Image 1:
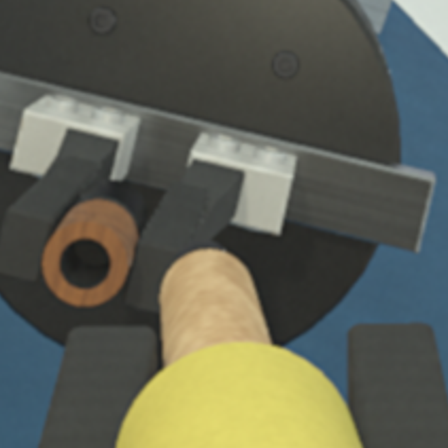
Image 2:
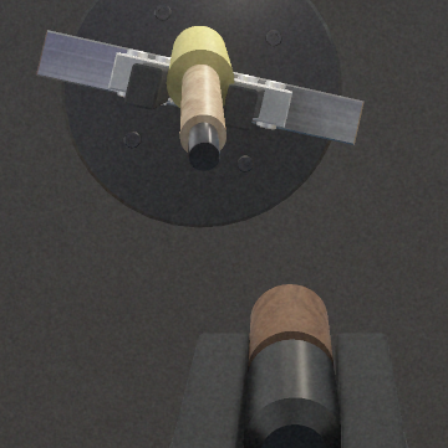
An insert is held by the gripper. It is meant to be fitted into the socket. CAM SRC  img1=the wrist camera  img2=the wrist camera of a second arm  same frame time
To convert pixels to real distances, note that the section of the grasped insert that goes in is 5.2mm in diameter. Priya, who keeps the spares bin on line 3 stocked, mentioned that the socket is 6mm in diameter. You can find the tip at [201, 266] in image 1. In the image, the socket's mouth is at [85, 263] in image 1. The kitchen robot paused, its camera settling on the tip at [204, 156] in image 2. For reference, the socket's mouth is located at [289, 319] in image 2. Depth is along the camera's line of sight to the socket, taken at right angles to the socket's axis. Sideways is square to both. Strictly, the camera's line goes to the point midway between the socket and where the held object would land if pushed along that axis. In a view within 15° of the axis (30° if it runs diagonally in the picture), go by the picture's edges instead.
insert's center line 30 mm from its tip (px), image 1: [222, 381]
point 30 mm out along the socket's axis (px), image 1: [35, 355]
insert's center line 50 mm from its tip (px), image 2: [200, 75]
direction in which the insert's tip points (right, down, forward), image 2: [0.15, 0.24, -0.96]
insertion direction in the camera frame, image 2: [0.04, 0.20, -0.98]
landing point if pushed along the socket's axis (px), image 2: [182, 236]
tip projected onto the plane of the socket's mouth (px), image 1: [218, 192]

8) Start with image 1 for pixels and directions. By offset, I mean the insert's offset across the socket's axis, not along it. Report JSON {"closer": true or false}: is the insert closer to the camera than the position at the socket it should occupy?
{"closer": true}

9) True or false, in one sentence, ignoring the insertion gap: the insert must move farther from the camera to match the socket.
True, it must move farther from the camera.

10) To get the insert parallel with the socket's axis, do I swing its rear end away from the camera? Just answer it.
yes

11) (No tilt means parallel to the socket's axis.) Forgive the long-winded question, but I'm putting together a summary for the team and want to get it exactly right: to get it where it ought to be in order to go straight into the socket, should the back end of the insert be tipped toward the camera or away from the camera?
Away

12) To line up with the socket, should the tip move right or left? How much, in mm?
left, 11.4 mm

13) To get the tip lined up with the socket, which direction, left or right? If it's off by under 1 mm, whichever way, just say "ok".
left

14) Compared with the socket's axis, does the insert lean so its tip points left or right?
left
